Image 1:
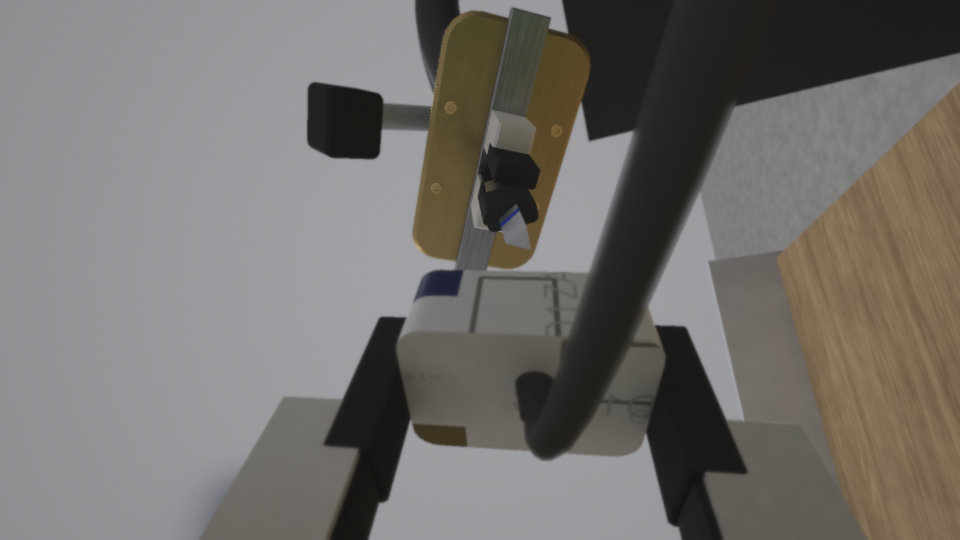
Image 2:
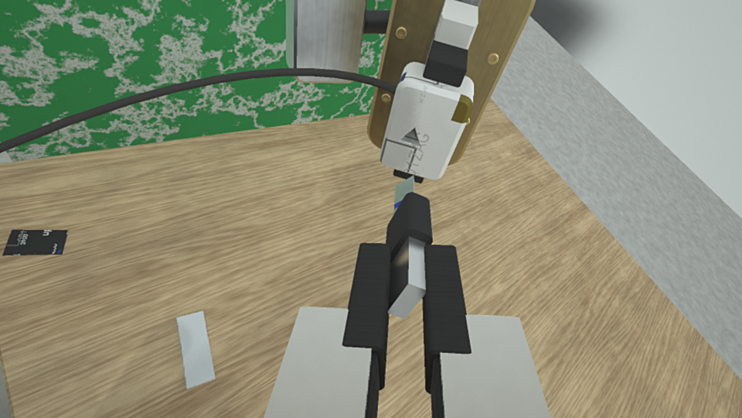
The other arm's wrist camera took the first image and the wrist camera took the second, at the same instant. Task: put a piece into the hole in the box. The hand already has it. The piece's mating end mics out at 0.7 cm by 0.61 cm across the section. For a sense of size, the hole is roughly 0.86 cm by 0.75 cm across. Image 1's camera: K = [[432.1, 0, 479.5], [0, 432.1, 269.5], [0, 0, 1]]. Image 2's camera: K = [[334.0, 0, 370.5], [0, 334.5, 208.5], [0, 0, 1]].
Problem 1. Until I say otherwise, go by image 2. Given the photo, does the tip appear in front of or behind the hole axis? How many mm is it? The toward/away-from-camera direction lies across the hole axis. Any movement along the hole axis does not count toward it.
3.2 mm in front
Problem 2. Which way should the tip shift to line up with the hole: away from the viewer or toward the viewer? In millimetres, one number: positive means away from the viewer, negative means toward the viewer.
+3.2
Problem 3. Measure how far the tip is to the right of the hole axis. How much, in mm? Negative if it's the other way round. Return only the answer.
+2.9
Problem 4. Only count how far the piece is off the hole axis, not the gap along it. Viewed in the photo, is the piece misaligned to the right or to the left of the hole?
Right
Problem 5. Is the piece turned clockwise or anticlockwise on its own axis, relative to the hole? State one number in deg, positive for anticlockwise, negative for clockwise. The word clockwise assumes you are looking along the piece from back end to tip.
-10.8
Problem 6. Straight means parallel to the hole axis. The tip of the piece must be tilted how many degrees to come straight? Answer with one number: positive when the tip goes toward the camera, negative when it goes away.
+10.2°
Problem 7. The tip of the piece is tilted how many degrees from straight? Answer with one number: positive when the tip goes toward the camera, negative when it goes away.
-10.2°
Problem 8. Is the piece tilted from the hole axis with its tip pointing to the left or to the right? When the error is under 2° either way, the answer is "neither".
Left
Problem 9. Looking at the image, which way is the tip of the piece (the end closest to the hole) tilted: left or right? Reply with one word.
left
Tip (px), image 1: [521, 240]
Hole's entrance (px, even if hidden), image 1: [535, 311]
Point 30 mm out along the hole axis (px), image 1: [534, 235]
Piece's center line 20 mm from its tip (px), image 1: [510, 212]
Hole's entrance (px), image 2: [411, 138]
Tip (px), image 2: [408, 184]
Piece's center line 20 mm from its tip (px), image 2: [407, 221]
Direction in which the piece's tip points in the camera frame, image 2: [0.10, -0.58, 0.81]
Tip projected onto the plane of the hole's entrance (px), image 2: [420, 132]
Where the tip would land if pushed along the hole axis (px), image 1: [517, 321]
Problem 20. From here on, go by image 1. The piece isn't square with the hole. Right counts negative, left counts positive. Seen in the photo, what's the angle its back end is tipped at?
10.5°
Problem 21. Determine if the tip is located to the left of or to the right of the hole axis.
Left
